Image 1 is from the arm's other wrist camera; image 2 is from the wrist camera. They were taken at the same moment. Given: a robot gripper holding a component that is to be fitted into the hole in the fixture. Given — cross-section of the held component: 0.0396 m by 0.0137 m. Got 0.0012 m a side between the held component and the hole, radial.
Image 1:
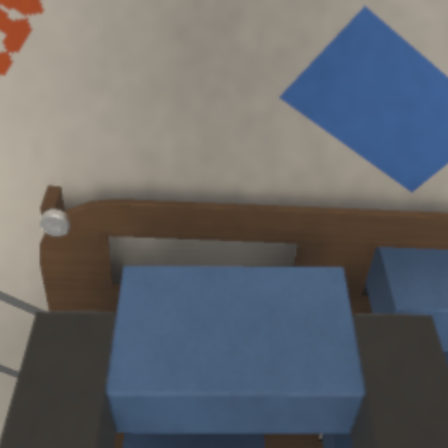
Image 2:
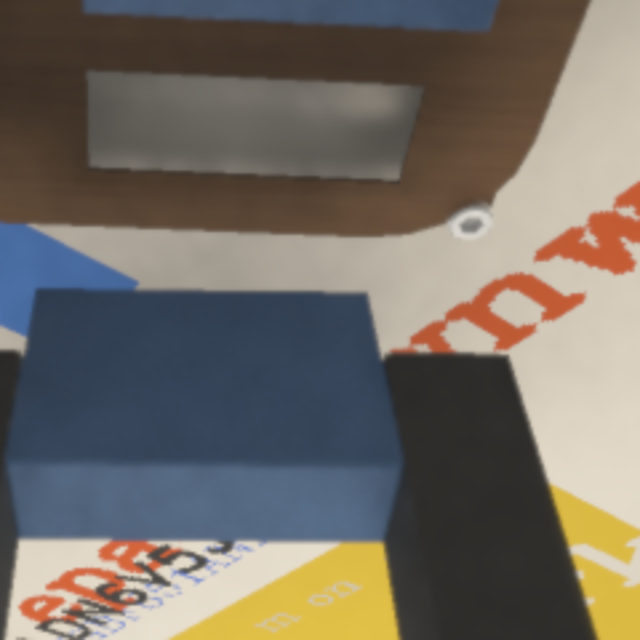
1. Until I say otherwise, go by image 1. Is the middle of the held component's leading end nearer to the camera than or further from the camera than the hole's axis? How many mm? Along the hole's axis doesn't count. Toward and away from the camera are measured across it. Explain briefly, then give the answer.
Image 1: leading end at (232, 288), hole at (202, 268)
Image 2: leading end at (200, 328), hole at (251, 134)
Let g be the gap along the axis, d the offset away from image 1's camera, and s the offset to the right in image 1
s ≈ 6.4 mm
In image 1 it looks 3.6 mm out along the axis: 0.71 g + 0.7 d - 0.02 s = 3.6
In image 2 it looks 23.4 mm out along the axis: 0.63 g - 0.77 d - 0.09 s = 23.4
Solving: g = 19.9 mm, d = -14.9 mm
=> 14.9 mm nearer
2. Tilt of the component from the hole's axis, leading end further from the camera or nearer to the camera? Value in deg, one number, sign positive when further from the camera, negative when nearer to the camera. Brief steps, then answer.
If it were straight, the component would be seen about 47° from end-on
It's seen about 52° from end-on
Its tail end leans 52 - 47 = 5° further from the camera, so its leading end points nearer to the camera
=> -5
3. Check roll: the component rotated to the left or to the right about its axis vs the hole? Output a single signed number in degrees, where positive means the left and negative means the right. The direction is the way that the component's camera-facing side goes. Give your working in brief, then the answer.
Across its leading end, its midline runs from (127, 287) to (337, 289)
Matched to the hole, that would run from (127, 285) to (336, 291)
So it's rolled about 2° to the left
=> 2
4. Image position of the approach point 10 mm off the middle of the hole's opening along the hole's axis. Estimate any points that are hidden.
(201, 301)
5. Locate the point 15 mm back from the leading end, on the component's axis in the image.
(233, 357)
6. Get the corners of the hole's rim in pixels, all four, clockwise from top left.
(107, 238), (298, 246), (289, 295), (111, 288)
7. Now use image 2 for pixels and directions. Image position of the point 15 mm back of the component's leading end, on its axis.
(201, 424)
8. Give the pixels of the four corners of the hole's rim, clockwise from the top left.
(86, 74), (427, 90), (400, 187), (88, 174)
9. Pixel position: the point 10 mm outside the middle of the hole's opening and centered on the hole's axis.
(255, 186)
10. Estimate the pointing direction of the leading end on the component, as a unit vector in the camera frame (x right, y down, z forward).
[0.00, -0.62, 0.78]
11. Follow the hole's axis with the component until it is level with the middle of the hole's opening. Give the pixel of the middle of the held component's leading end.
(199, 217)
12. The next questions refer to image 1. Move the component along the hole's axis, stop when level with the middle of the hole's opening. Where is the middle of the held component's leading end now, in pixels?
(231, 219)
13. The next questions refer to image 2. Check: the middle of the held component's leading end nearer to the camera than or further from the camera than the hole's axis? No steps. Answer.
Further
